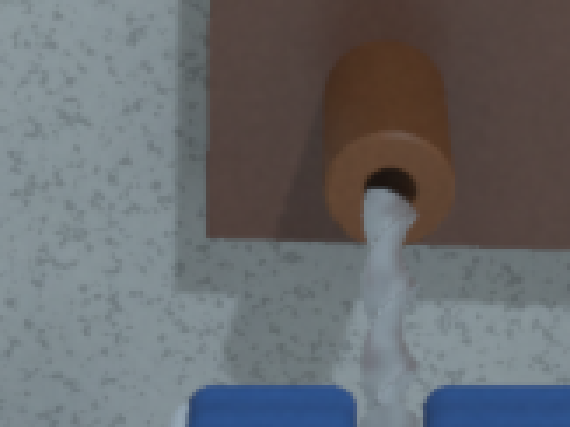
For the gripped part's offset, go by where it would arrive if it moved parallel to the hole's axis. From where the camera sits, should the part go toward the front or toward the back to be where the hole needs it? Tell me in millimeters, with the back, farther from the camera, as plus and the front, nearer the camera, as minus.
+5 mm
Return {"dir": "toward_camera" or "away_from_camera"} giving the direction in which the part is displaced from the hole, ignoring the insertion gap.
{"dir": "toward_camera"}
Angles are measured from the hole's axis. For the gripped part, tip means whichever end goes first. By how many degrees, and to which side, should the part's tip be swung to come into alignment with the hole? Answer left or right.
2 degrees, left
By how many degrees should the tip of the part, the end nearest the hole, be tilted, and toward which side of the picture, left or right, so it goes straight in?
2° to the left
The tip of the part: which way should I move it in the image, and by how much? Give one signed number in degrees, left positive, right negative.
2°
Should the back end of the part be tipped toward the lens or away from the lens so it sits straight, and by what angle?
Toward the lens, 2°
